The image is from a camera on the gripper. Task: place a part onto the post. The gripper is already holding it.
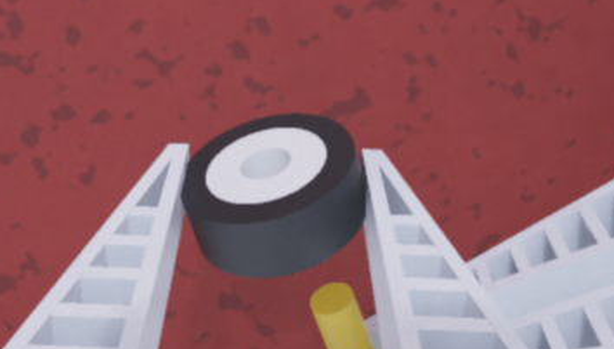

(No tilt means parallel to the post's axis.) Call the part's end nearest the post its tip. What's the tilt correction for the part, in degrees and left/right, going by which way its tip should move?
4° right

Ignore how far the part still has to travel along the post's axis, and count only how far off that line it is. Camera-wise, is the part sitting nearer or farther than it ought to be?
farther

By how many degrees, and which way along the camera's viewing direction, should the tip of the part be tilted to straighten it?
5° toward the camera

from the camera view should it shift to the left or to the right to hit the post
to the right

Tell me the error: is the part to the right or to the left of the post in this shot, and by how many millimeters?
To the left, 3 millimeters

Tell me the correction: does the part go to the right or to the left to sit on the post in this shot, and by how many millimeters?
To the right, 3 millimeters
